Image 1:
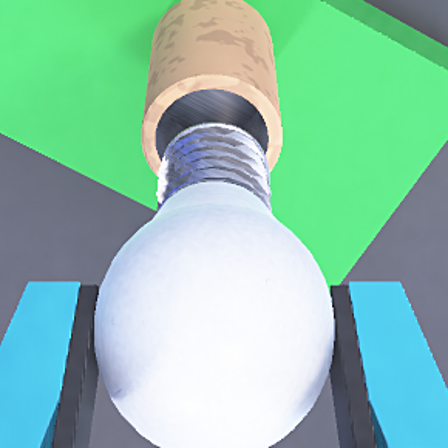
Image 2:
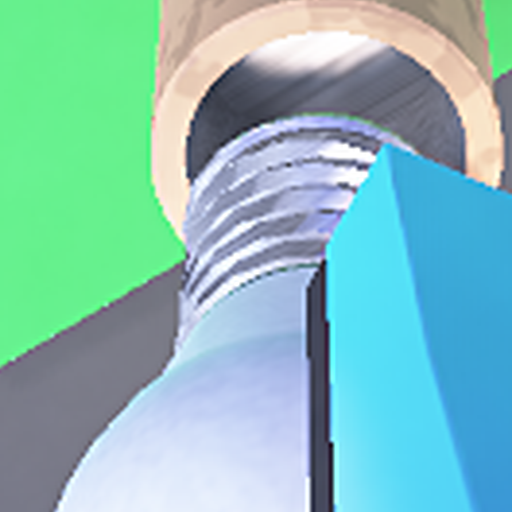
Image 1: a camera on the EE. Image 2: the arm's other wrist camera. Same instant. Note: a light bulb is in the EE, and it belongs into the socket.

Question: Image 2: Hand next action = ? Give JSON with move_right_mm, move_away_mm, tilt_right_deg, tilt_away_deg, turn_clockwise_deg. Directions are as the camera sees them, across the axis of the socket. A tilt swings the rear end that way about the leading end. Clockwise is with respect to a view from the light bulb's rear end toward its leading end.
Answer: {"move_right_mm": 0.5, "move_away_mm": -0.1, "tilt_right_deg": 0, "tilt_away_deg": 0, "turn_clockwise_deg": 0}
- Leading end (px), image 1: (214, 167)
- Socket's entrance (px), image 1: (211, 139)
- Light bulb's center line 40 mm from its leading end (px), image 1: (214, 404)
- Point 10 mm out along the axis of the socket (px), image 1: (211, 182)
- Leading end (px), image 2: (318, 224)
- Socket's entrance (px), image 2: (326, 158)
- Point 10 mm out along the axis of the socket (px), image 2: (329, 268)
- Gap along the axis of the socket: 6.0 mm
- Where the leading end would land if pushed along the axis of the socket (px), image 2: (317, 159)
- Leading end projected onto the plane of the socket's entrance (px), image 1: (214, 142)

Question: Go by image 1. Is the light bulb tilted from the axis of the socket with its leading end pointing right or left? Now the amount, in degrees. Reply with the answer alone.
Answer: 0°
